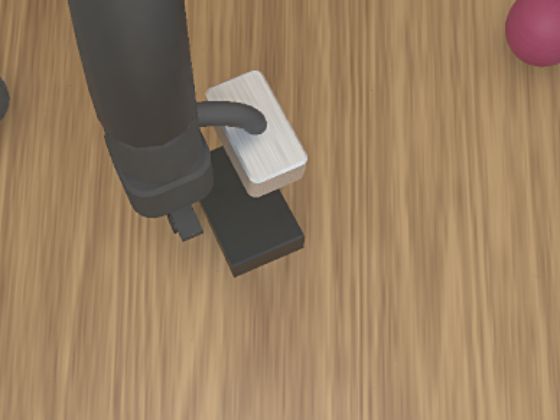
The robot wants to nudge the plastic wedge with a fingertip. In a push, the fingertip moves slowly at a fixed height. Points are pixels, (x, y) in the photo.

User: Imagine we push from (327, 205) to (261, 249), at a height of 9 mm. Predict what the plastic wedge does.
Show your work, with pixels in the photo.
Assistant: In the photo, it goes mostly left.
The center of mass is at (248, 216).
The push's line passes below the center of mass.
Pushing left, below the center of mass, turns it clockwise.
Answer: It slides, and turns clockwise by about 30° (seen from above).
